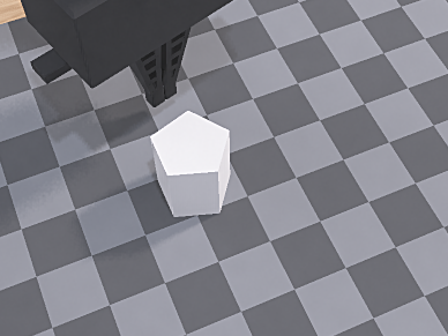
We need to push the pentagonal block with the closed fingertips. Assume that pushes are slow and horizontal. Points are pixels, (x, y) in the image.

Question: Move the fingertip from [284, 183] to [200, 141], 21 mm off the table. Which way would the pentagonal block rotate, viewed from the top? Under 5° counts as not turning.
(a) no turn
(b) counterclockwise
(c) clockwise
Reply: b
